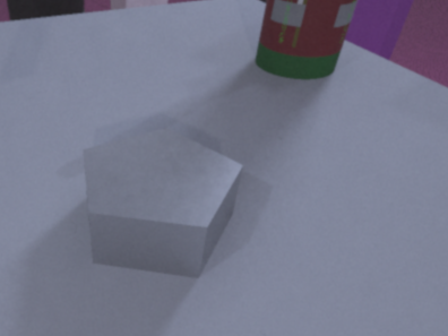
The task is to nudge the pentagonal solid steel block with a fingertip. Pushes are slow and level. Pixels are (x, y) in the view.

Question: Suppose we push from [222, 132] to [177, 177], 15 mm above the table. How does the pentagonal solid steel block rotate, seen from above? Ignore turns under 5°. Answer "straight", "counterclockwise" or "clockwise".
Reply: straight
